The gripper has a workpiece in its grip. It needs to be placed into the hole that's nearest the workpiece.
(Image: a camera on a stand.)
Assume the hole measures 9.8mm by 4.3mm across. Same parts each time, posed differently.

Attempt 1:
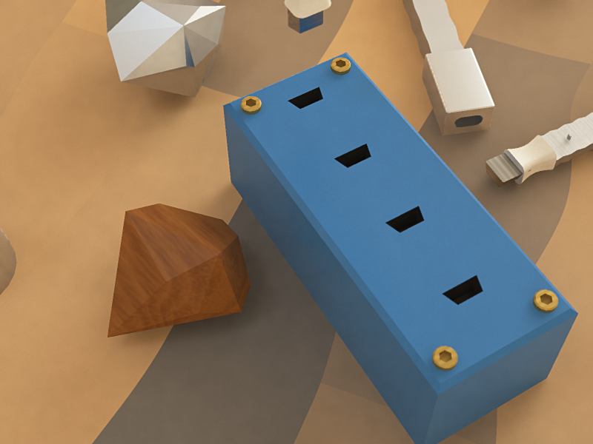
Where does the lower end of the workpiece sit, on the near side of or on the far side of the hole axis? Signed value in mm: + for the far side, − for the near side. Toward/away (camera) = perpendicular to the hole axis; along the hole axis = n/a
0.2

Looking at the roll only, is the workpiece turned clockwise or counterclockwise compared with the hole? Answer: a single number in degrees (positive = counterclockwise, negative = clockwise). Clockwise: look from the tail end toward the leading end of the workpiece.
0

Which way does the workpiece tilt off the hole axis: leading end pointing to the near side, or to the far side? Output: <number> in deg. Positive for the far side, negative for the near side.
0

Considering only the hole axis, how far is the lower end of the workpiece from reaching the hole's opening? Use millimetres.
25.7 mm

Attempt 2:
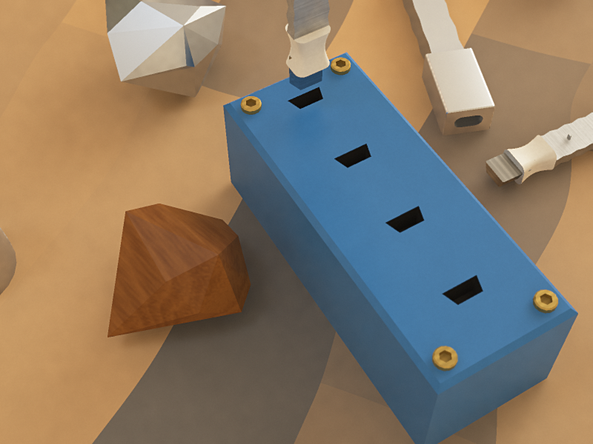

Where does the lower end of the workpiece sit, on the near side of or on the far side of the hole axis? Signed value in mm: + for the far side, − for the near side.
0.0

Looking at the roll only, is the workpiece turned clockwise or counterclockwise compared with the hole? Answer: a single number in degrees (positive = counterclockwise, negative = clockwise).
0

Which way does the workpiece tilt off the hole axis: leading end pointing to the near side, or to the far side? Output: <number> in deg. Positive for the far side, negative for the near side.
0

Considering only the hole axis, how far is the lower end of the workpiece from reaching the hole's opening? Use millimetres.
6.5 mm
